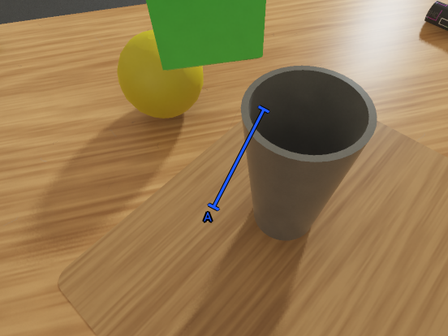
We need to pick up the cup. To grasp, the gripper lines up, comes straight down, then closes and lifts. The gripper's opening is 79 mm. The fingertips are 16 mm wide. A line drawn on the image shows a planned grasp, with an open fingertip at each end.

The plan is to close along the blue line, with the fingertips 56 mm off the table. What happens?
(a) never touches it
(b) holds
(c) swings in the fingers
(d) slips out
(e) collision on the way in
d
